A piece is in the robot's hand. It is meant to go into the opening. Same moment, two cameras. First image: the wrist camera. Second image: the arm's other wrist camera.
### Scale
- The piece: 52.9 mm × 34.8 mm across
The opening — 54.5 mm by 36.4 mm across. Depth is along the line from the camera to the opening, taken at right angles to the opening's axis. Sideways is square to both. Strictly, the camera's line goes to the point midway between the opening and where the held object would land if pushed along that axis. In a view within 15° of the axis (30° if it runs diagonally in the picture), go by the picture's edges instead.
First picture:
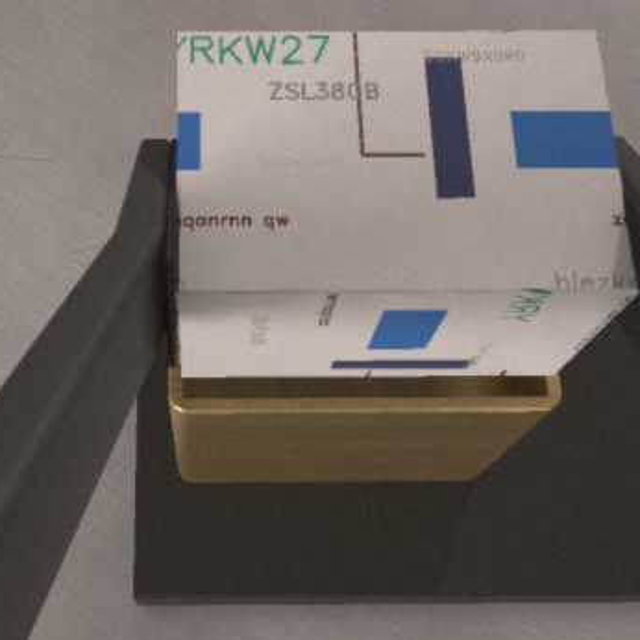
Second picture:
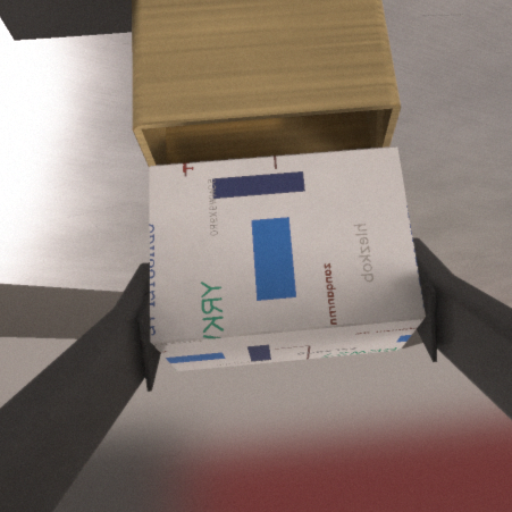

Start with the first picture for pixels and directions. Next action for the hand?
Move the piece 0.6 mm right. Then slide it straight in.
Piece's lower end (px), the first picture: [360, 261]
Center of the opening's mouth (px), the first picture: [358, 281]
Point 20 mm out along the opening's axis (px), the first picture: [374, 233]
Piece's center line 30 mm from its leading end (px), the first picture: [389, 179]
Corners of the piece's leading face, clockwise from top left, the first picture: [182, 156], [524, 155], [552, 376], [181, 377]
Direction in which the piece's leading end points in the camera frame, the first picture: [-0.01, 0.41, 0.91]
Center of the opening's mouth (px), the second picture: [270, 154]
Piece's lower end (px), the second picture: [275, 186]
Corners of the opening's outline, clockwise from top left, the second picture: [141, 129], [392, 108], [375, 174], [167, 192]
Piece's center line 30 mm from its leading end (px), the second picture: [286, 314]
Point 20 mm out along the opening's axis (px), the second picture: [277, 233]
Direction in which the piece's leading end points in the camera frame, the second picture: [-0.09, -0.90, 0.42]
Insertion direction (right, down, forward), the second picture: [-0.10, -0.90, 0.42]
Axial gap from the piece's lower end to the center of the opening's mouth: 8.4 mm
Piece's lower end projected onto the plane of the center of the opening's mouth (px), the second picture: [272, 154]
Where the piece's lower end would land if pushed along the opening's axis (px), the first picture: [354, 280]
